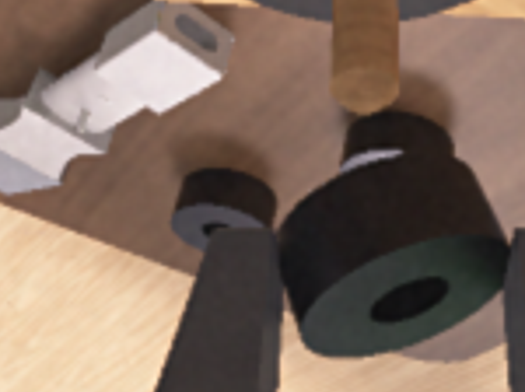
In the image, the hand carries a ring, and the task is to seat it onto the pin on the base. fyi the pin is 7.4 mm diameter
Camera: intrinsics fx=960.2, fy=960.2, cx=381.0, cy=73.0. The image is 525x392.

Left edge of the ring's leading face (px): (272, 249)
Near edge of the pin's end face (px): (364, 90)
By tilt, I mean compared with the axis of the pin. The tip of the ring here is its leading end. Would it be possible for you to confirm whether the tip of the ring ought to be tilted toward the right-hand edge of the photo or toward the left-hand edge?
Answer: It ought to be tilted toward the right-hand edge.
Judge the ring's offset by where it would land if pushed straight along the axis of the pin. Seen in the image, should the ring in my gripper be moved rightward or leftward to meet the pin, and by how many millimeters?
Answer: Leftward, 1 mm
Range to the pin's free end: 10.1 cm
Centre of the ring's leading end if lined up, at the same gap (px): (363, 189)
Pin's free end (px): (364, 102)
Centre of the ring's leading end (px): (376, 217)
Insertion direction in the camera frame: [0.00, -0.78, 0.63]
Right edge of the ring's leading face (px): (475, 187)
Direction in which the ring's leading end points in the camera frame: [-0.33, -0.73, 0.59]
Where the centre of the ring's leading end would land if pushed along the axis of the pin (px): (376, 132)
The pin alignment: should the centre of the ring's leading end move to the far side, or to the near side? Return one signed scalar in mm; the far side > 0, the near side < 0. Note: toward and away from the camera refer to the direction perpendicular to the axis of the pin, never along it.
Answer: -5
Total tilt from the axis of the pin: 20°
